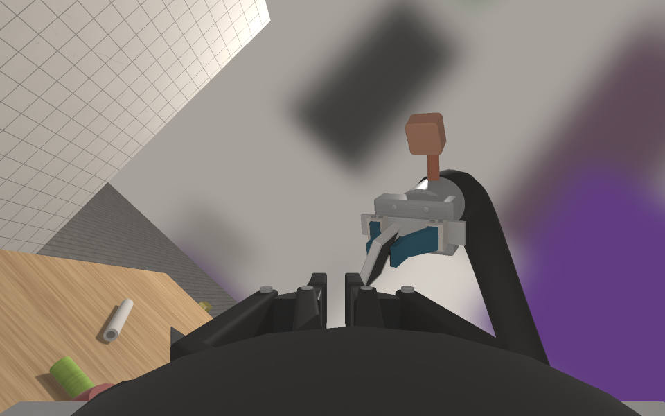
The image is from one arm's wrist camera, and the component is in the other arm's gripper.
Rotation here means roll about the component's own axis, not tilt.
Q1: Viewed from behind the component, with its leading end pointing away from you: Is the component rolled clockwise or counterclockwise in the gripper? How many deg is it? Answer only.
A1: counterclockwise, 25 degrees

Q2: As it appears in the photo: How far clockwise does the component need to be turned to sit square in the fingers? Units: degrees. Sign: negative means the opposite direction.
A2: -25
